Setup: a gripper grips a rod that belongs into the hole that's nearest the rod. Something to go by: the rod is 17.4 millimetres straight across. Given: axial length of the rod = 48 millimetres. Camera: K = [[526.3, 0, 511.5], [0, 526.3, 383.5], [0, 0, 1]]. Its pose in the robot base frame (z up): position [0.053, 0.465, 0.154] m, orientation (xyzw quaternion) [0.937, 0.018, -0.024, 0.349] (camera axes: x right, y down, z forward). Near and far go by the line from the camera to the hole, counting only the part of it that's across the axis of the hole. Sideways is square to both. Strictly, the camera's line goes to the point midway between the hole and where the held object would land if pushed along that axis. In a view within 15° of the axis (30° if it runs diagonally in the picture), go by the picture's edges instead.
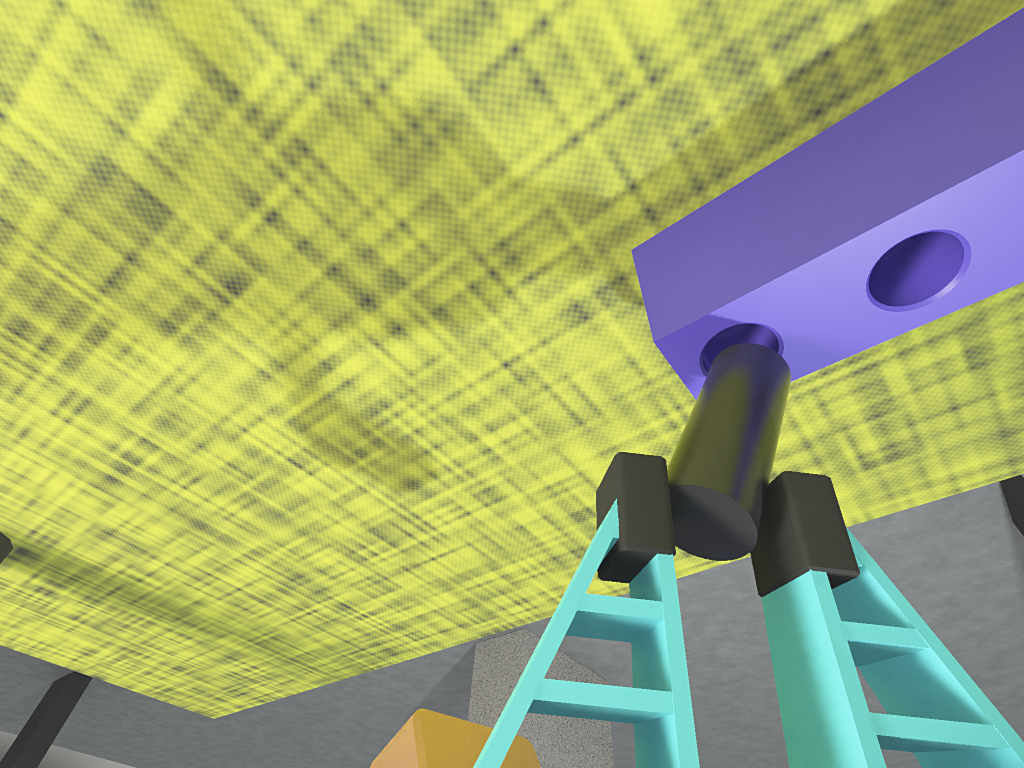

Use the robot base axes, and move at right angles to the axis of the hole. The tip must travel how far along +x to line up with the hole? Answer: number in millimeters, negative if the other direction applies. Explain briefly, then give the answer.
Move right ≈ 0.1 mm, along [0.84, 0.55, 0.00]
Move to the far side ≈ 0.0 mm, along [0.55, -0.84, 0.00]
x: 0.1 × 0.84 + 0.0 × 0.55 = 0.1 mm
Answer: +0.1

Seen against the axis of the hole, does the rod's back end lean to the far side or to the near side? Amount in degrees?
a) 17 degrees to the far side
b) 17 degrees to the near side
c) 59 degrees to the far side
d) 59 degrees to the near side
b

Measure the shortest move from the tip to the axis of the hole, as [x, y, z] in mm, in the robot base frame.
[0.1, 0.0, 0.0]

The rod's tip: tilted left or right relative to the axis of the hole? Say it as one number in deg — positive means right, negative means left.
+20

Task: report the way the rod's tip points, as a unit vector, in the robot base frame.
[0.43, -0.04, -0.90]
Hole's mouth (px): [740, 355]
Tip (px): [749, 375]
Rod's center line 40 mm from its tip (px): [712, 491]
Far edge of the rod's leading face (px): [758, 406]
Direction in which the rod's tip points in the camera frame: [0.48, -0.53, 0.70]
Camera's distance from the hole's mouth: 14.1 cm
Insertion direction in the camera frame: [0.06, -0.65, 0.76]
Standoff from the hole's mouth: 7.6 mm
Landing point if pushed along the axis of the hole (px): [740, 355]
